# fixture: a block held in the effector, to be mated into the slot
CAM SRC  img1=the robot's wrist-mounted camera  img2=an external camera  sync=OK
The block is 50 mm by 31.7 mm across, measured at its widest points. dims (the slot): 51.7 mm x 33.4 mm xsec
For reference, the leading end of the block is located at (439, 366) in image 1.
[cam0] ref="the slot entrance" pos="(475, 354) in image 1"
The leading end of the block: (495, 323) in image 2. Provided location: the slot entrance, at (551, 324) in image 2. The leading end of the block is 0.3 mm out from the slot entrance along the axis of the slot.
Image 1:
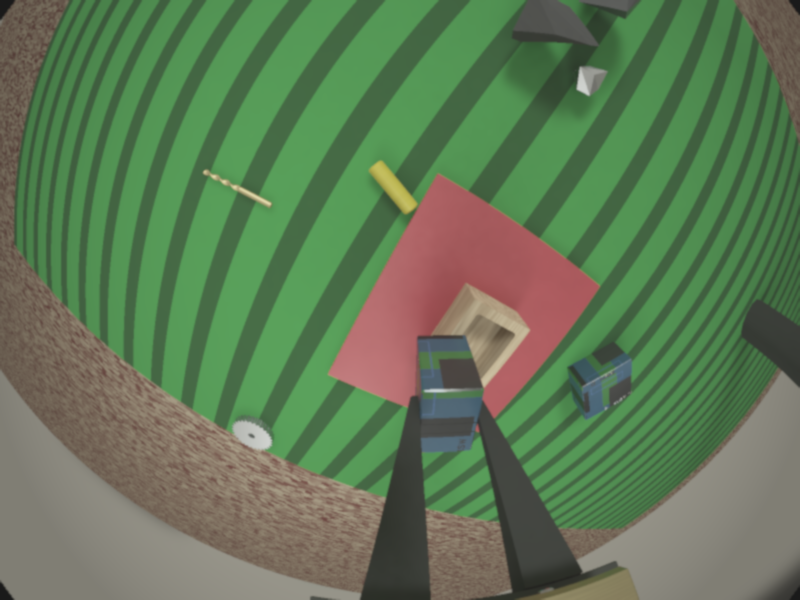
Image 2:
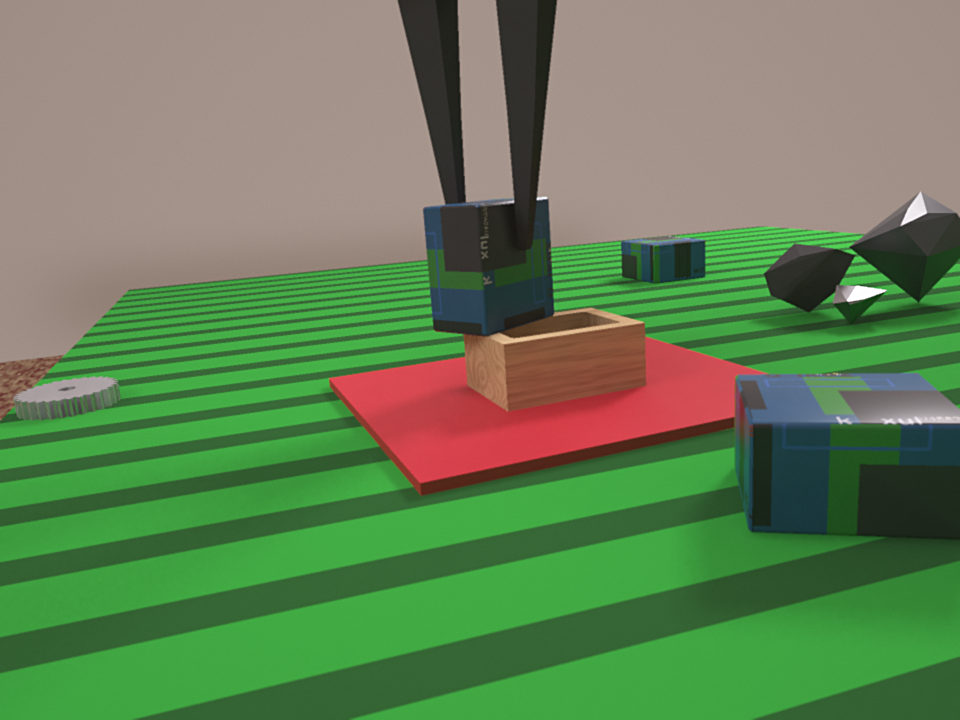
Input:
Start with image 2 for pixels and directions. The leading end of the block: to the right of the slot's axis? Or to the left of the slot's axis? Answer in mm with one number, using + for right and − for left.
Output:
-24.8

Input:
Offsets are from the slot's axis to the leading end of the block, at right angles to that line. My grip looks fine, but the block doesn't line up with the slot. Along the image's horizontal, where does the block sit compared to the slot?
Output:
To the left of it.

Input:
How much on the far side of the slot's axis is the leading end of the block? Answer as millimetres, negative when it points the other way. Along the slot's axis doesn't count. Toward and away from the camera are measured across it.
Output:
+7.6

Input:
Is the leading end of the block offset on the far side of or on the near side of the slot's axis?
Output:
far side

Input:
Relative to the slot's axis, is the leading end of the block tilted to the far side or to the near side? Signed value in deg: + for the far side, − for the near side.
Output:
-0.3

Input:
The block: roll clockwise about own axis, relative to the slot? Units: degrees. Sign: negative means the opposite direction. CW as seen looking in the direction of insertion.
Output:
-28.6

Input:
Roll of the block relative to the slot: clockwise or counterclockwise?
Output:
counterclockwise

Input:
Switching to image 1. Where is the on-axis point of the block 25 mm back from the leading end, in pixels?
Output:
(443, 390)

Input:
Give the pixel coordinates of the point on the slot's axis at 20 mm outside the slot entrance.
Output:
(482, 371)

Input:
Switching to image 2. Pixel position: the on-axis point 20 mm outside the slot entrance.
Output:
(549, 279)

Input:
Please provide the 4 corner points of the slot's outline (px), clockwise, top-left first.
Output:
(482, 326), (584, 311), (622, 322), (512, 338)

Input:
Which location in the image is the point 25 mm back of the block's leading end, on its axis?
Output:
(491, 268)

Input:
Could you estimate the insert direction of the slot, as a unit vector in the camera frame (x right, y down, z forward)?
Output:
[0.07, 0.97, 0.23]

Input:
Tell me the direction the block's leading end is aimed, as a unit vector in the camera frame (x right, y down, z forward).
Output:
[0.07, 0.97, 0.23]

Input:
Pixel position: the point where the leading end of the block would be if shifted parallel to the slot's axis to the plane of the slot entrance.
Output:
(495, 324)

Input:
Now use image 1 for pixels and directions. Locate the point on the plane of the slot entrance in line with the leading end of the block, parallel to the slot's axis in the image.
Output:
(439, 366)

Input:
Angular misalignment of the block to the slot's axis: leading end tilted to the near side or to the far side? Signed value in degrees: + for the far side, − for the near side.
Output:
+0.2
